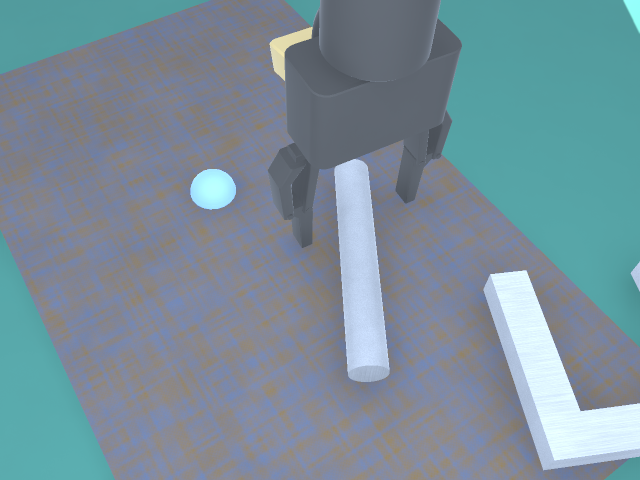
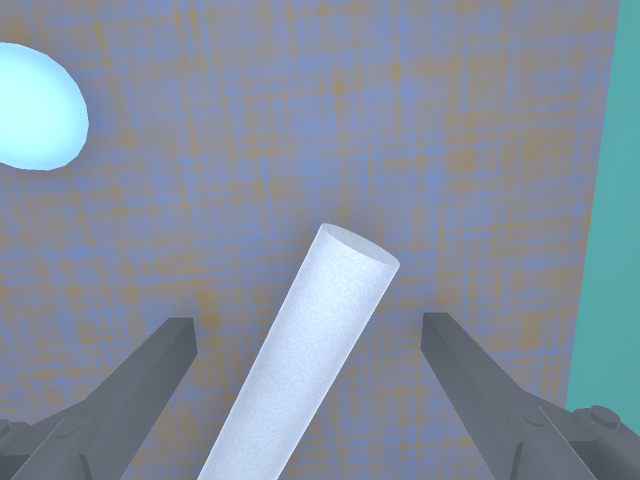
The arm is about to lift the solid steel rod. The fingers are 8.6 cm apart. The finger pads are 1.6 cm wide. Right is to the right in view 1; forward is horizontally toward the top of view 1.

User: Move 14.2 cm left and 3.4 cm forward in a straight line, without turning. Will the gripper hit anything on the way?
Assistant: Yes.
